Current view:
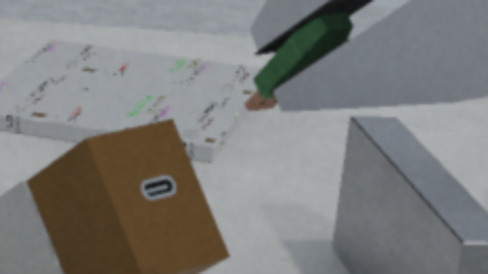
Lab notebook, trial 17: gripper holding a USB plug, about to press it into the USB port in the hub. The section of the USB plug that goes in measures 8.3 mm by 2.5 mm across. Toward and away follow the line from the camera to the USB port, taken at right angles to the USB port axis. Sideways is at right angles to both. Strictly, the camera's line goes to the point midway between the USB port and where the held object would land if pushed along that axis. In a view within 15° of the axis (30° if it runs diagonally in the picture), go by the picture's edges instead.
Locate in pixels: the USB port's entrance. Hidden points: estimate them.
(158, 187)
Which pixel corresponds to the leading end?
(259, 105)
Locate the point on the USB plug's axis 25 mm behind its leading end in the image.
(323, 35)
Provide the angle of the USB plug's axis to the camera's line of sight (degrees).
49 deg
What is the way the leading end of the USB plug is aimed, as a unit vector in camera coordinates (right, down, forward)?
[-0.41, 0.45, 0.79]
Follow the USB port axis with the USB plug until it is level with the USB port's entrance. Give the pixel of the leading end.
(150, 176)
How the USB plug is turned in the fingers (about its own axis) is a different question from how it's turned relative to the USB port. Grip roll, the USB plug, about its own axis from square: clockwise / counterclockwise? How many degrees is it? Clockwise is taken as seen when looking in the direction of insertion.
Clockwise, 3 deg
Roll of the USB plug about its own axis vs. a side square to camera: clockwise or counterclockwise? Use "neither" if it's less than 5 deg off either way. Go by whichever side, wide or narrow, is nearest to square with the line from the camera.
Clockwise
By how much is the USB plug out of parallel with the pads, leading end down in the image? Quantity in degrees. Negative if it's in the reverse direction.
11
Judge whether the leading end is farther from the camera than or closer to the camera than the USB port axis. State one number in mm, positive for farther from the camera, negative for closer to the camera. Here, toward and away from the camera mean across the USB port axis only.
-0.4
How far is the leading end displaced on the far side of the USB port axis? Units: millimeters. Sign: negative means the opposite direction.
-0.4
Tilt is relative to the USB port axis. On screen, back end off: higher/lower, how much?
Higher, 11°
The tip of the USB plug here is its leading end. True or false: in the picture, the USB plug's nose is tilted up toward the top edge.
False
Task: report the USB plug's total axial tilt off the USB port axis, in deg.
11 deg
